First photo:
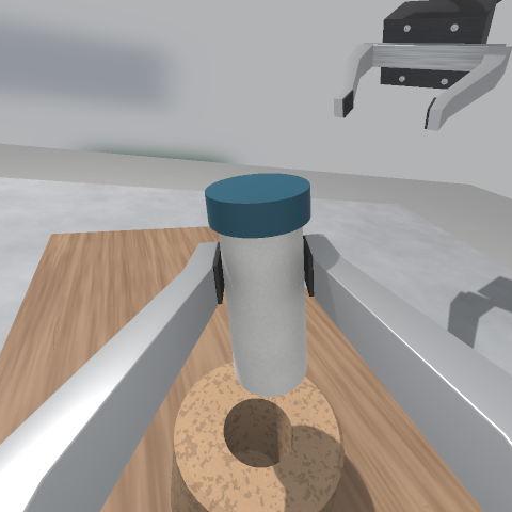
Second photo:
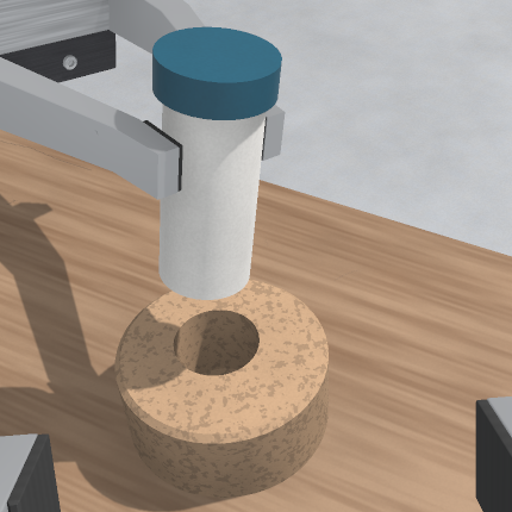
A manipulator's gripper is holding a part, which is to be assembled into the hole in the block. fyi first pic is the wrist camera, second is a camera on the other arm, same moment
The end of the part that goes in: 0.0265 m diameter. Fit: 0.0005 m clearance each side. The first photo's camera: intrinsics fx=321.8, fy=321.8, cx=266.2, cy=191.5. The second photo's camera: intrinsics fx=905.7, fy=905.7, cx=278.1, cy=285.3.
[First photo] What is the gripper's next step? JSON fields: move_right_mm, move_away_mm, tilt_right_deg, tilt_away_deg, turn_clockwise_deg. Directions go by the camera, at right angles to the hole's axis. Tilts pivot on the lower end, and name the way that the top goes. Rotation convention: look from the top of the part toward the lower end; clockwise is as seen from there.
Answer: {"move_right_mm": -0.9, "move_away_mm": 0.1, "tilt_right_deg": 11, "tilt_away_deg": 3, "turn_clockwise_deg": 0}
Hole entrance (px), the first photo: [258, 429]
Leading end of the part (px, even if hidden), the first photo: [270, 366]
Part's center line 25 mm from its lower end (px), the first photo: [266, 308]
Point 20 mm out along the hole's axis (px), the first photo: [264, 389]
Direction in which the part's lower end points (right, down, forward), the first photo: [0.06, 0.95, 0.29]
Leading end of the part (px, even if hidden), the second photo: [204, 273]
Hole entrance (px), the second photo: [216, 341]
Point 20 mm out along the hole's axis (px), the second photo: [210, 298]
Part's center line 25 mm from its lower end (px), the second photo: [208, 202]
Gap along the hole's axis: 31 mm
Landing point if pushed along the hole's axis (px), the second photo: [213, 342]
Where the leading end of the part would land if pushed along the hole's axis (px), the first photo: [260, 430]
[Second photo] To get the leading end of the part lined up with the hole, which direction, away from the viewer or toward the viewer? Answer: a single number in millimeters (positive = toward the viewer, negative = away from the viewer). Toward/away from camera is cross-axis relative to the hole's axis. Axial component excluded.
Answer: 0
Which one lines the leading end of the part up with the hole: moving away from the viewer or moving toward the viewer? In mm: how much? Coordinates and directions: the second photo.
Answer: 0 mm
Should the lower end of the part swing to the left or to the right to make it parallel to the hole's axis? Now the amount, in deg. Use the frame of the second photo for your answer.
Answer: 8.8° right
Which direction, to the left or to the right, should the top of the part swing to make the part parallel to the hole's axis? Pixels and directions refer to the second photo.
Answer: Left
